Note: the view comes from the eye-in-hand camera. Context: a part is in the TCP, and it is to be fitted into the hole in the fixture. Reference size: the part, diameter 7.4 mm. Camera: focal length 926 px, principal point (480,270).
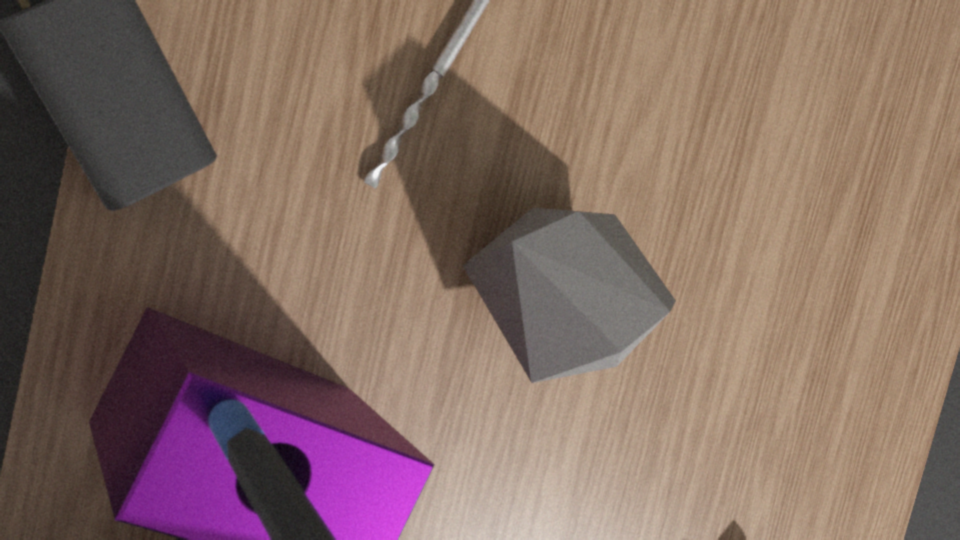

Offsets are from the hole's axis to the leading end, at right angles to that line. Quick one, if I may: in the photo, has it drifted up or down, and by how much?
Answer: Up, 14 mm
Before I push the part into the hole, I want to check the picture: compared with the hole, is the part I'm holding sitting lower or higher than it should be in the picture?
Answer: higher
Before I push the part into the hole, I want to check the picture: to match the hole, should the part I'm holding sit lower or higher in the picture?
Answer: lower
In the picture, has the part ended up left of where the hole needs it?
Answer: Yes
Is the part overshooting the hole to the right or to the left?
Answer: left
